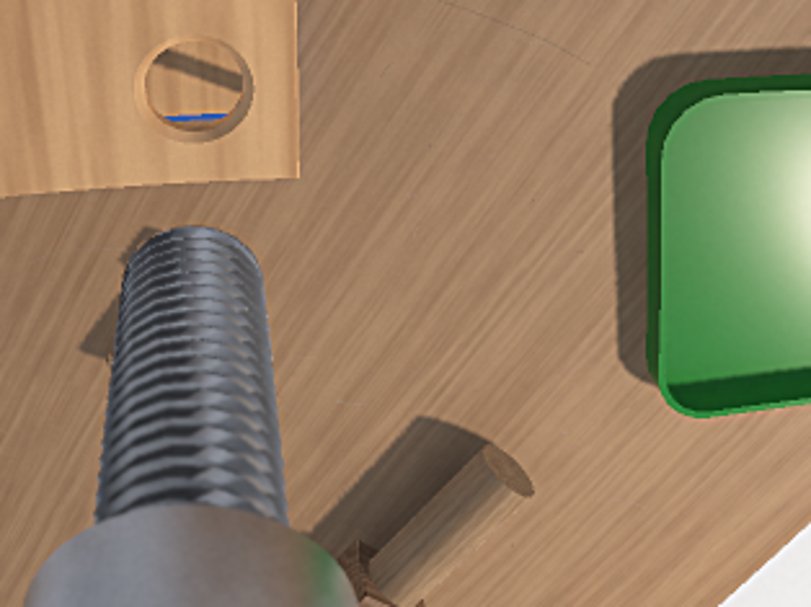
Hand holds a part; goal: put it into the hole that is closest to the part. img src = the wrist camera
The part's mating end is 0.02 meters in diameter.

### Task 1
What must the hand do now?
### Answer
It's lined up and straight, so slide it straight in.
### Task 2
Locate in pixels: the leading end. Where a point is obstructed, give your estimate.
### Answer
[192, 284]
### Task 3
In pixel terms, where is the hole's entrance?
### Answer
[193, 90]
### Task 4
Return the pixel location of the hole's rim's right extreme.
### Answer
[244, 90]
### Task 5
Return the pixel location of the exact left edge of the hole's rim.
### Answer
[143, 90]
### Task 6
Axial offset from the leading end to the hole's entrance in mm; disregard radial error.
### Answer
86.8 mm
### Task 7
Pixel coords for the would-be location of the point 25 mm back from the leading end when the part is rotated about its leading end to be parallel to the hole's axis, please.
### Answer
[191, 385]
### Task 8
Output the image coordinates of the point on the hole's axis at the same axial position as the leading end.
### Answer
[193, 284]
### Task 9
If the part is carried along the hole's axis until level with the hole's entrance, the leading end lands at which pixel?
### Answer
[193, 90]
